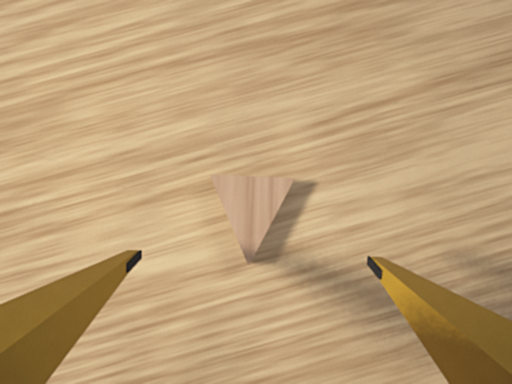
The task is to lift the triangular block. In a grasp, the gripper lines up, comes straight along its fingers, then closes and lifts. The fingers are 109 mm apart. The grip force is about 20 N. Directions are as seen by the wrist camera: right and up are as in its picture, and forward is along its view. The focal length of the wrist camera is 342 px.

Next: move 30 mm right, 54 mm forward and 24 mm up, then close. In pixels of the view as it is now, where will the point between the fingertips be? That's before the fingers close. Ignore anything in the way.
(301, 203)

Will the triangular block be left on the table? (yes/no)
no
